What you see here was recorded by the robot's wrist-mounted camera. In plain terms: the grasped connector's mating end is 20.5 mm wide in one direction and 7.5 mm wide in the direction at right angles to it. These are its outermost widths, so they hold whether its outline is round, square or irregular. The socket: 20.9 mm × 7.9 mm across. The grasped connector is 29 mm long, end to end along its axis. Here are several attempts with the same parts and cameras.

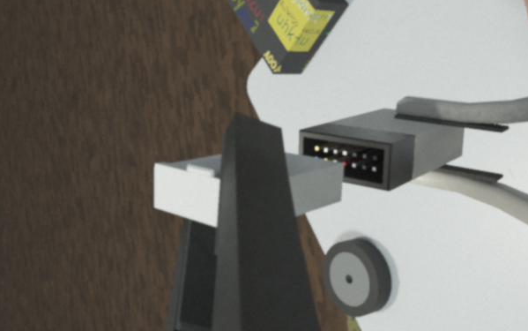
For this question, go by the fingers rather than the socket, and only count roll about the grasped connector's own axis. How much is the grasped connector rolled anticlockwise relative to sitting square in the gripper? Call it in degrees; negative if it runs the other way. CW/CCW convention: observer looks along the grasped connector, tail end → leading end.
31
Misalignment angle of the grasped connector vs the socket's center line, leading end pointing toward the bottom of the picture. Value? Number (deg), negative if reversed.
3
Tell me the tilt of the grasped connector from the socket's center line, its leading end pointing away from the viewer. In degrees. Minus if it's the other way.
-2
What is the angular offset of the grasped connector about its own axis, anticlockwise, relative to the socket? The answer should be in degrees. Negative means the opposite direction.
0
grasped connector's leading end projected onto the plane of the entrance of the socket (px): [347, 156]

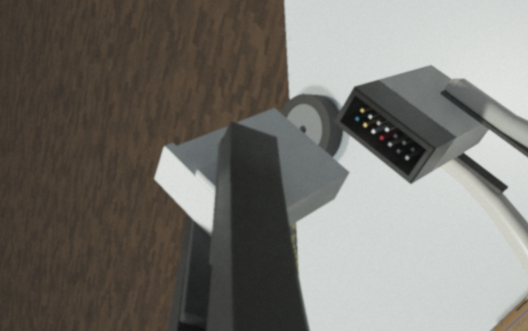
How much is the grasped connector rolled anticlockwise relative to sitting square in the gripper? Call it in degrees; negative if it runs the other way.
0
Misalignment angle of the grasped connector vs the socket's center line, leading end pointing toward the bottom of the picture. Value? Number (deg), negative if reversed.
-3
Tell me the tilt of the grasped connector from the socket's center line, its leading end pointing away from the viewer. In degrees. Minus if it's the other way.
-7
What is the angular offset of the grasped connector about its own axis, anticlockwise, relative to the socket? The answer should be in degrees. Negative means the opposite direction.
0
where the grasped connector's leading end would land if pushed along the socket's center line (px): [370, 126]

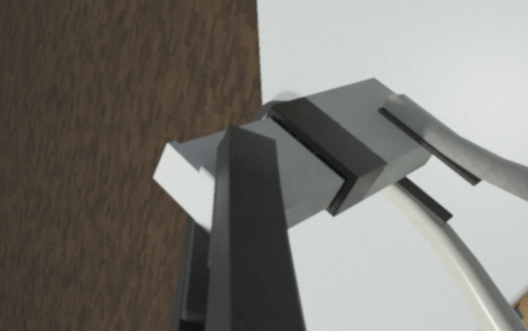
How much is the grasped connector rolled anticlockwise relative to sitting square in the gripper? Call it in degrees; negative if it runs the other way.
0
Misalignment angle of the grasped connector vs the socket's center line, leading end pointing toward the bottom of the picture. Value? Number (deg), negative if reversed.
0
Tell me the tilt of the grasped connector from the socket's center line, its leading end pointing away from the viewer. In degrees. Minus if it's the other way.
0
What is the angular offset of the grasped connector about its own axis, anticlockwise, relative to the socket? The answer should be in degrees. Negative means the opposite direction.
0
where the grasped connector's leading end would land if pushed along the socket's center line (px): [301, 160]

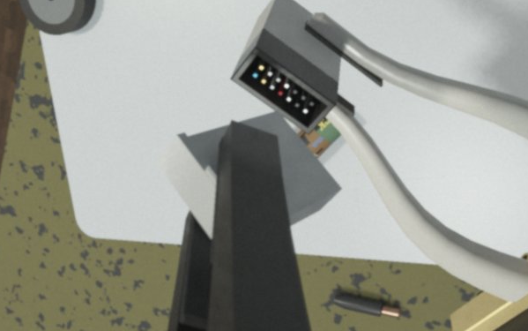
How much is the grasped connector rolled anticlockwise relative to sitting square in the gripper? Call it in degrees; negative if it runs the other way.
-12
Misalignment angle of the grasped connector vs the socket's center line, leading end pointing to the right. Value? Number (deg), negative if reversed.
31
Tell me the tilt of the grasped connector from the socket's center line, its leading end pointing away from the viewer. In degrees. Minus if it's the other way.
8
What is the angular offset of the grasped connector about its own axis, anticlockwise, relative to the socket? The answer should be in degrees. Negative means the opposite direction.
0
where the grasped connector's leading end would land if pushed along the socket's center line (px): [309, 102]

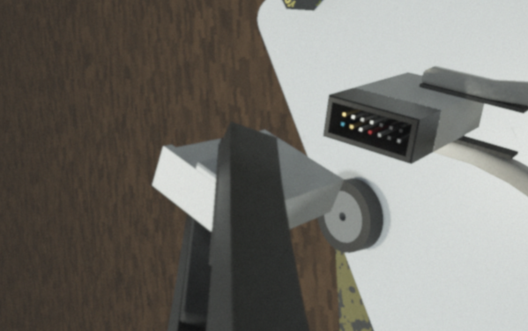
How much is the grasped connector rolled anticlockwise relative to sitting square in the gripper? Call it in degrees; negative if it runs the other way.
10
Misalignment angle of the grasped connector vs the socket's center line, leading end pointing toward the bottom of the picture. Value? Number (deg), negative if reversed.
4
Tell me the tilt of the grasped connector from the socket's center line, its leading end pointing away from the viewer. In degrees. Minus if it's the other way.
2
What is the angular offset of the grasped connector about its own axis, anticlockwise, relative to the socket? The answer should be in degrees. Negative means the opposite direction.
-12
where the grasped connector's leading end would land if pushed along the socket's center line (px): [366, 140]

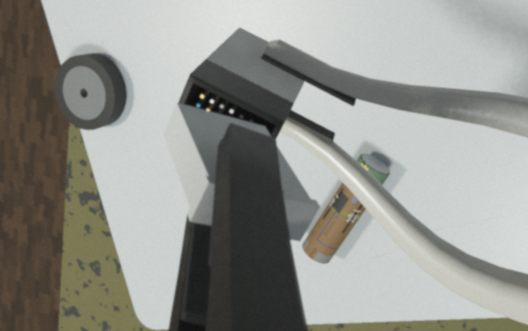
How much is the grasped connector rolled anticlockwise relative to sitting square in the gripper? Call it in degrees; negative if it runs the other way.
-4
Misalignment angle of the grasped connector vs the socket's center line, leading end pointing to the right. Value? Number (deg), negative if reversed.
-30
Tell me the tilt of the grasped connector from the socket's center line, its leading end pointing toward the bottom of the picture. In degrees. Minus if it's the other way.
-8
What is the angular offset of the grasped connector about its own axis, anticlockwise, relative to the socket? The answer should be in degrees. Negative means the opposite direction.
-1
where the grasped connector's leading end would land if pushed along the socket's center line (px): [229, 110]

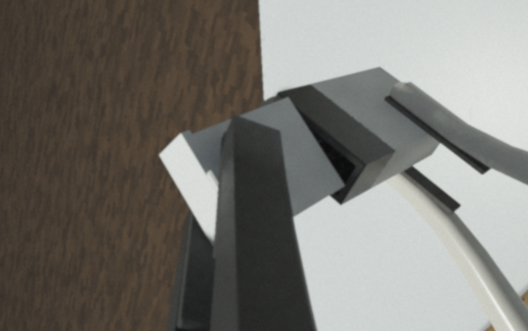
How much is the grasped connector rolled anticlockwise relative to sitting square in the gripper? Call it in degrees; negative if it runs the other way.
-22
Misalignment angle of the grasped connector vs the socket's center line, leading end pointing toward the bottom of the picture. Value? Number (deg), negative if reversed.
-3
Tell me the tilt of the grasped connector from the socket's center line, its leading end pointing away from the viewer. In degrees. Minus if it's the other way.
-5
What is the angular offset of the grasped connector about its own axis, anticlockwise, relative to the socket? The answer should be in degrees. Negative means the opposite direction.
-22
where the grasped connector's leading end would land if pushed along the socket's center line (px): [307, 148]

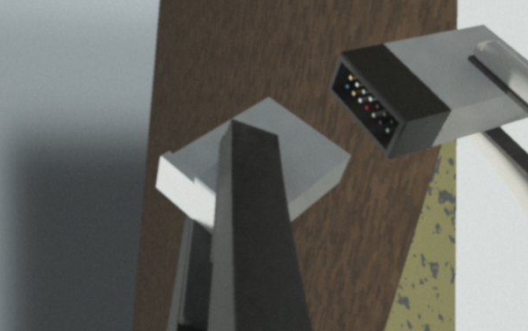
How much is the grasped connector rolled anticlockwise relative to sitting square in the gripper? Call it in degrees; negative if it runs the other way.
3
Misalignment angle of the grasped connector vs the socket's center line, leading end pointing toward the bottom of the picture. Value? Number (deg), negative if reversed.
-14
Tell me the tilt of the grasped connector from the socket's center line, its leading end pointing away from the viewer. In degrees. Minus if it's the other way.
14
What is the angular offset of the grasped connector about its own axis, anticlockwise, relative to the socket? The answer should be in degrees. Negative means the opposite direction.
0
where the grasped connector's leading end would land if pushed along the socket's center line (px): [376, 119]
